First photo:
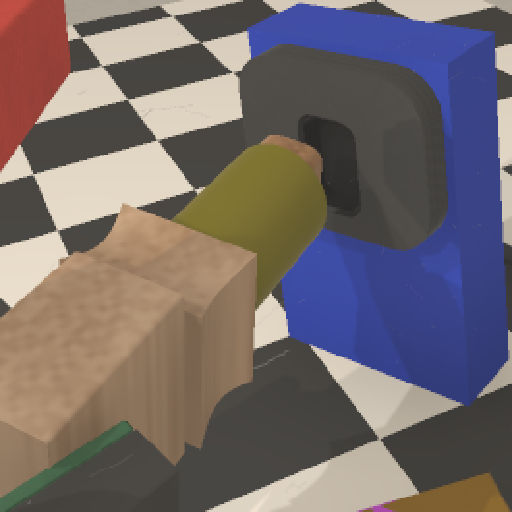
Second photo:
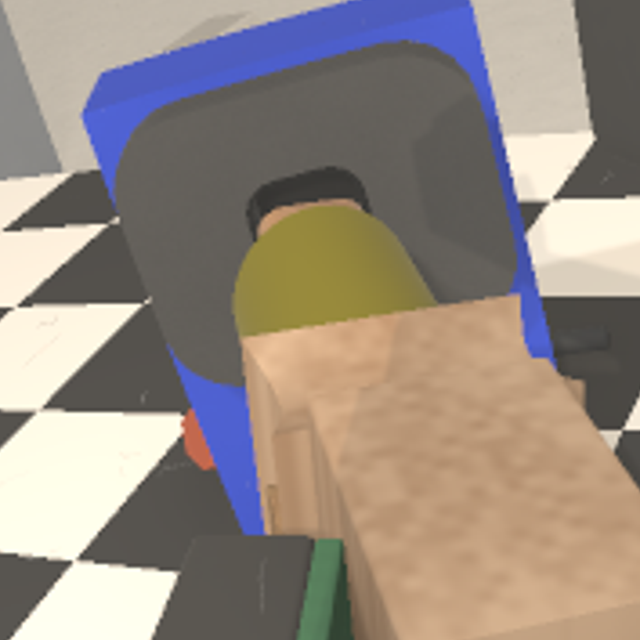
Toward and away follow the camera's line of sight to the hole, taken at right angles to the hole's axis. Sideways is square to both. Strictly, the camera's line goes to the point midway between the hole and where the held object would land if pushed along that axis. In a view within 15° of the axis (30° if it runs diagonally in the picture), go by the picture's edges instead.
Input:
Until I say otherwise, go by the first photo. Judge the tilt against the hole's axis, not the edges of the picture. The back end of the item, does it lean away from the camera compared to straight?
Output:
No
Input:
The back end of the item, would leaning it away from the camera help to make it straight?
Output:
Yes
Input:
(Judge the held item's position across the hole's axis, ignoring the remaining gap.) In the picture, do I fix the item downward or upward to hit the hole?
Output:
Fix it downward in the picture.
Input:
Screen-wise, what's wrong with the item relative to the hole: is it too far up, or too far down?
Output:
It's too far up on the screen.
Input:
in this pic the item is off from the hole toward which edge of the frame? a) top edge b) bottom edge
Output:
a
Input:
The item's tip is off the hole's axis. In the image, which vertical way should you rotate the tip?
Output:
Down
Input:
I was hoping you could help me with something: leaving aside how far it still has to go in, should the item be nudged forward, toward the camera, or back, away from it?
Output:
back
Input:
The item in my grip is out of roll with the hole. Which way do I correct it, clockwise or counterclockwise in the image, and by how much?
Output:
Counterclockwise, by 12°.
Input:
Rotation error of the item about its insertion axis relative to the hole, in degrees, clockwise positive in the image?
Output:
+12
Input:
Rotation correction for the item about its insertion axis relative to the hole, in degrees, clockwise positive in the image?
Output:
-12
